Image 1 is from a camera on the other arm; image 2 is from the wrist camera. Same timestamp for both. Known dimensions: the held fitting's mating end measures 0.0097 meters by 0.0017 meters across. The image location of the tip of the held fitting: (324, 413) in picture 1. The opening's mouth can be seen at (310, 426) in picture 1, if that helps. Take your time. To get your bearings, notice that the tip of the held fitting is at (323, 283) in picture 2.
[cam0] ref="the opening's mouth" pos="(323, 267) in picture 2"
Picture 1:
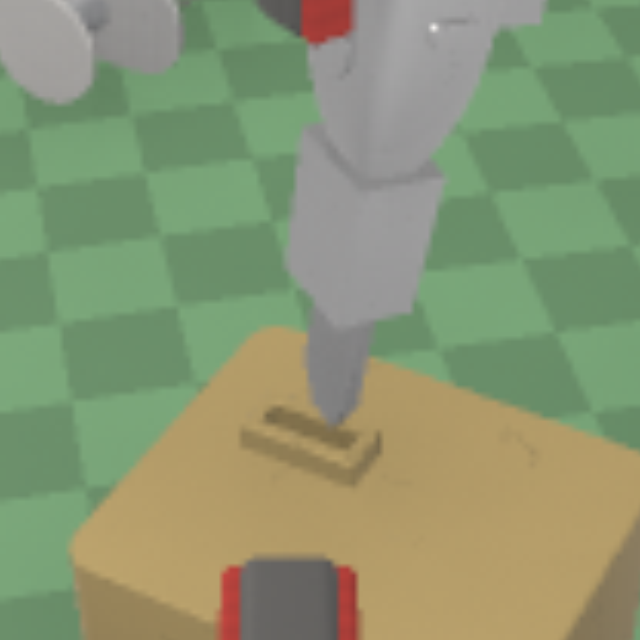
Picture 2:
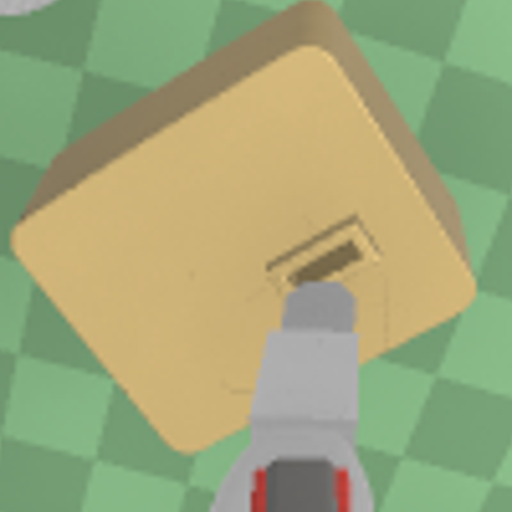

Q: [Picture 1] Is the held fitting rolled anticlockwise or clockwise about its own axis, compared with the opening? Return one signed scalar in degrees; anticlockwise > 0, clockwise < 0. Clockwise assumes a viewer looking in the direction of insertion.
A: -32
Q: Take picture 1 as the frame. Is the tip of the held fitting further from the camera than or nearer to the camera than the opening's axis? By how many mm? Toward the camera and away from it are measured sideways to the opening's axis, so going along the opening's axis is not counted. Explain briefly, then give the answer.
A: Picture 1: tip at (324, 413), opening at (310, 426)
Picture 2: tip at (323, 283), opening at (323, 267)
Let g be the gap along the axis, d the offset away from picture 1's camera, and s the offset to the right in picture 1
s ≈ 1.7 mm
In picture 1 it looks 1.4 mm out along the axis: 0.73 g + 0.68 d = 1.4
In picture 2 it looks 0.0 mm across the axis (right is positive): 0.89 d - 0.47 s = 0.0
Solving: g = 1.1 mm, d = 0.9 mm
=> 0.9 mm further
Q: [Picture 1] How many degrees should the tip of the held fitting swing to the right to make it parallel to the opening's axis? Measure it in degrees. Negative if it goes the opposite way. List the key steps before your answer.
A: Tip at (324, 413)
50 mm back along its center line: (393, 42)
If it were straight, that would be at (320, 41)
The difference has a component of 73.1 px to the right
At about 10.08 px/mm, that's 73.1 / 10.08 = 7.3 mm
Its rear end leans asin(7.3 / 50) = 8° that way, so its tip points to the left
=> 8
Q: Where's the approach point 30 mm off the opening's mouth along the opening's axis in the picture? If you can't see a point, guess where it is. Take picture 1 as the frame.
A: (306, 217)
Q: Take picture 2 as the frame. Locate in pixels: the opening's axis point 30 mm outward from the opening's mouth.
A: (321, 370)
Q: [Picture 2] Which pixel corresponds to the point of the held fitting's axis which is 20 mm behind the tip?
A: (313, 367)
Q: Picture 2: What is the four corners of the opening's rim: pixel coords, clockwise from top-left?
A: (284, 277), (351, 240), (362, 257), (296, 294)
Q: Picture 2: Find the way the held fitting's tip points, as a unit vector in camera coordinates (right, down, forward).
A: [0.08, -0.68, 0.73]
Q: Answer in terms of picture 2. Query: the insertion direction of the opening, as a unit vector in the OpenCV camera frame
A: [0.02, -0.58, 0.82]
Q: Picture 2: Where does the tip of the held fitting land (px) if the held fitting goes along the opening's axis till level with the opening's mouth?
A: (323, 280)
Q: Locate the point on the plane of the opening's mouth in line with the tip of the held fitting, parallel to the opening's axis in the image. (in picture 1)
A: (324, 420)
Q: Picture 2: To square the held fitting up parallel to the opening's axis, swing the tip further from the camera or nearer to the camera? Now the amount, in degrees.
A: 8° further
